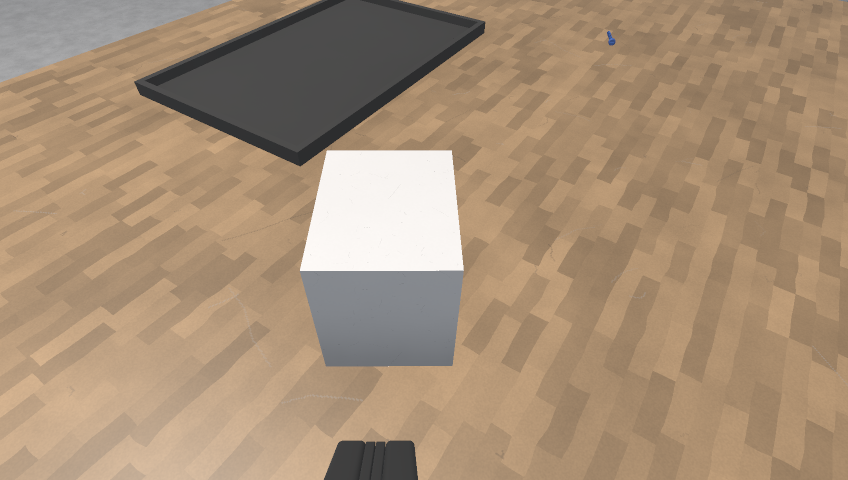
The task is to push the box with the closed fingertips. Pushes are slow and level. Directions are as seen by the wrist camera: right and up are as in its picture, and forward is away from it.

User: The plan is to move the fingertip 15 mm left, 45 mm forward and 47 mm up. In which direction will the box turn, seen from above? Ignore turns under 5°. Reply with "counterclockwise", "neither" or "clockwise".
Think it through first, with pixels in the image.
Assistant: The push goes from (376, 466) to (348, 270).
In the image, it goes mostly up.
The center of mass is at (389, 257). Projected to the push's height, it's at (388, 236).
The push's line passes left of the center of mass.
Pushing up, left of the center of mass, turns it clockwise.
Answer: clockwise

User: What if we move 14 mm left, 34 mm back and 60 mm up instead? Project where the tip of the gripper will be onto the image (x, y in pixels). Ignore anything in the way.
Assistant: (280, 227)

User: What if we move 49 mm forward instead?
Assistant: (390, 399)

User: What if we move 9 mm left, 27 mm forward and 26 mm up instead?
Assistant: (357, 339)

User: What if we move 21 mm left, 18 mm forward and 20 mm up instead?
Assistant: (311, 368)

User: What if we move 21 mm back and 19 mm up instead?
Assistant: (365, 426)

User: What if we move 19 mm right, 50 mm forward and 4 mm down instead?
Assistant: (442, 409)

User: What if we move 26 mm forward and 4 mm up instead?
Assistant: (384, 413)
